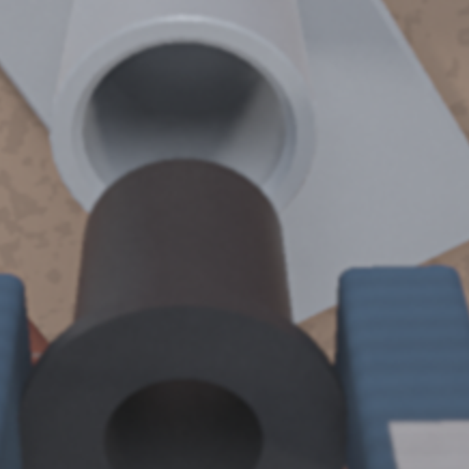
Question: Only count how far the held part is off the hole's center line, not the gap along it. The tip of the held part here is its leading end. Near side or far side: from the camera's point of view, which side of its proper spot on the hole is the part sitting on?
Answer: Far side
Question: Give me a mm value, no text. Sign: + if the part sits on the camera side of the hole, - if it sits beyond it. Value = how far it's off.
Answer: -1.0
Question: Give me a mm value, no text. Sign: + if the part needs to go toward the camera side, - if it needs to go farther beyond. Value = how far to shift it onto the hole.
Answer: 1.0
